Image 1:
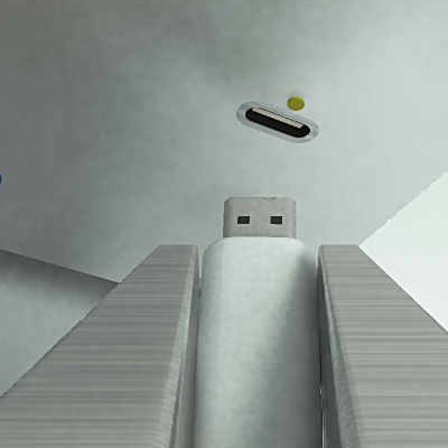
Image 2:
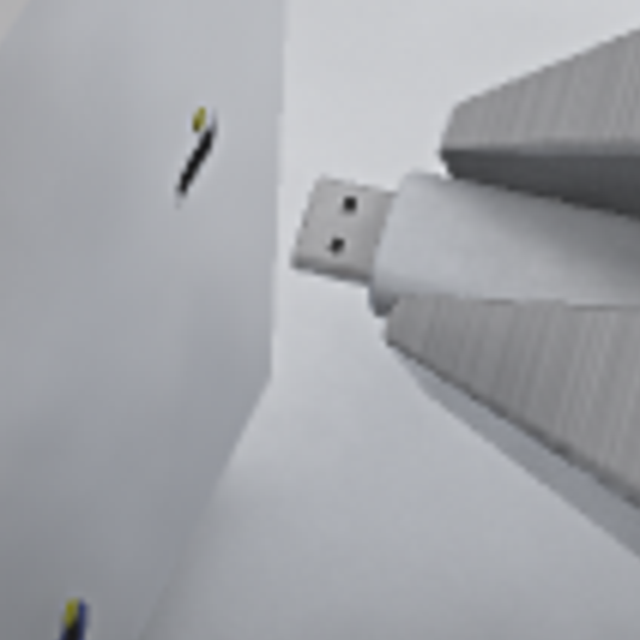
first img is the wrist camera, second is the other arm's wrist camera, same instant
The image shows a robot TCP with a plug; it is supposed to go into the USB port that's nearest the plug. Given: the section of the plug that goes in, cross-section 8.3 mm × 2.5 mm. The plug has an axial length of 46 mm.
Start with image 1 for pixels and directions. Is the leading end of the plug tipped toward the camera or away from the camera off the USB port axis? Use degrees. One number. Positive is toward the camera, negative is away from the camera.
0

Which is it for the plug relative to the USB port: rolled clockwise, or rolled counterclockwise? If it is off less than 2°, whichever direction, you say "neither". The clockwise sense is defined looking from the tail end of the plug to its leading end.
counterclockwise

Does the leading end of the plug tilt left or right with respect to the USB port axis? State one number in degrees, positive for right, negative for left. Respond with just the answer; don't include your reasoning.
0

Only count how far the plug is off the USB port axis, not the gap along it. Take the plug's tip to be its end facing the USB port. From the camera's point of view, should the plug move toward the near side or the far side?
Toward the near side.

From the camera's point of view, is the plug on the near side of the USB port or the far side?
The far side.

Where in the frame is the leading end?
(260, 202)

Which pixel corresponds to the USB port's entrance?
(277, 122)

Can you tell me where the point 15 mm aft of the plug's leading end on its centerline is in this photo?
(258, 319)

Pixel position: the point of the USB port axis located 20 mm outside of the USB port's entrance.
(277, 267)

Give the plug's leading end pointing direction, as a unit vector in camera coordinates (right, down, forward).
[0.01, -0.75, 0.66]

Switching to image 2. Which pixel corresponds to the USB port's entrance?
(196, 159)

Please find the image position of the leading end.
(305, 222)

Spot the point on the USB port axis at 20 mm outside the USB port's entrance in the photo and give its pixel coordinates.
(436, 215)

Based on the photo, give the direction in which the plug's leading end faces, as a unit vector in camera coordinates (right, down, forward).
[-0.91, -0.22, 0.35]

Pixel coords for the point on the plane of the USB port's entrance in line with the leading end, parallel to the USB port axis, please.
(194, 196)

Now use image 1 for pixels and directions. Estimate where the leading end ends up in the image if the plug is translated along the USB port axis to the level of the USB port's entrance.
(261, 139)
